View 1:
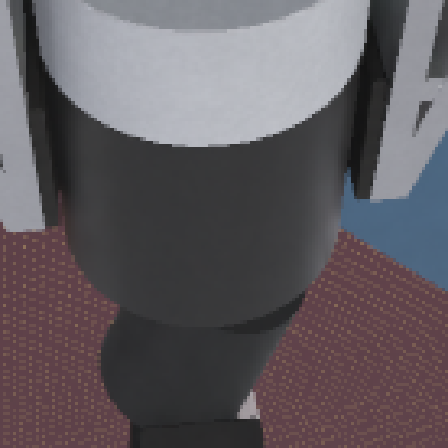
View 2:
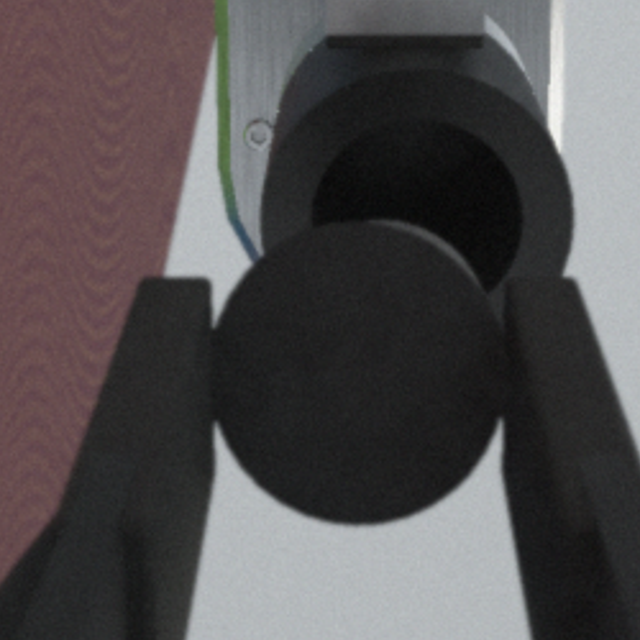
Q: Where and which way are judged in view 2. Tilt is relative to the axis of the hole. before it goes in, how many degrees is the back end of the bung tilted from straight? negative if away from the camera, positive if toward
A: +16°

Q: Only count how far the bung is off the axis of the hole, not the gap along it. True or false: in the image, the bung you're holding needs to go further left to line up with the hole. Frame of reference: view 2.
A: False

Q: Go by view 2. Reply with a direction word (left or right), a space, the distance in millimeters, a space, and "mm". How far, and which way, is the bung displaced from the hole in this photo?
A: left 4.3 mm

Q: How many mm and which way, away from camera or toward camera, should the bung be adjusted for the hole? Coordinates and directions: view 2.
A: 4.4 mm toward the camera.

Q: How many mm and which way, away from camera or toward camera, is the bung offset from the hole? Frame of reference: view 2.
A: 4.4 mm away from the camera.

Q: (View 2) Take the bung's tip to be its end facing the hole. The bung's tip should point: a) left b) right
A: a

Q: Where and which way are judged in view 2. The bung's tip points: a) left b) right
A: b

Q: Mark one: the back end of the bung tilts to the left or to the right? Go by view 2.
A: left
